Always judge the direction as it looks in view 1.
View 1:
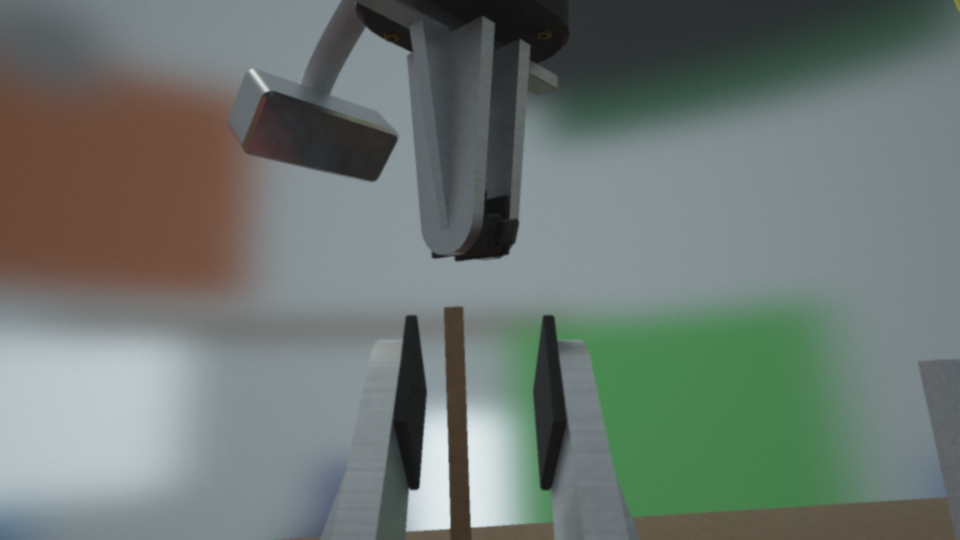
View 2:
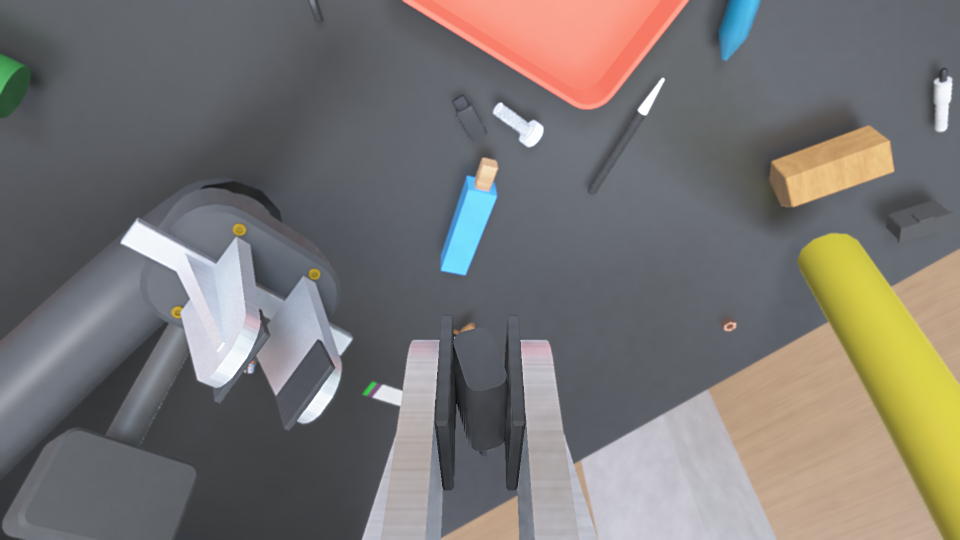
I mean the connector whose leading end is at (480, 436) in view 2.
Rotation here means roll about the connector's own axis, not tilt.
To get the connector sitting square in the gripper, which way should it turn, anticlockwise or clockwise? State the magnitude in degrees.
17° anticlockwise
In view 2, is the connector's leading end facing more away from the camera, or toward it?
Away
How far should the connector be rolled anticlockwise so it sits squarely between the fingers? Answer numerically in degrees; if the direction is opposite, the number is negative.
17
